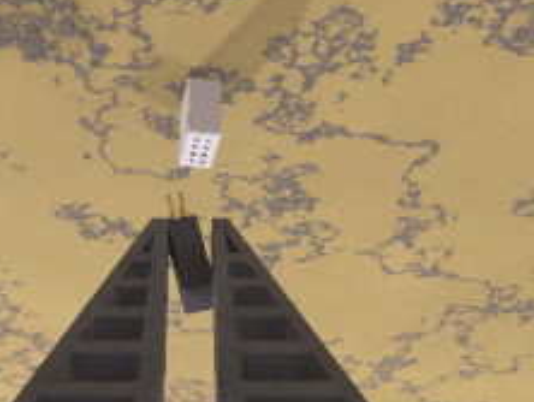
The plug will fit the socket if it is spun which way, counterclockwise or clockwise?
clockwise

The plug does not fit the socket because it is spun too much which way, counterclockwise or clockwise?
counterclockwise

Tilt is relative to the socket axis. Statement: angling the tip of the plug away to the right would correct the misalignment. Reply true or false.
true

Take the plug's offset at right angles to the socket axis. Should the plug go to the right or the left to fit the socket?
It should go to the right.

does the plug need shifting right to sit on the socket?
yes
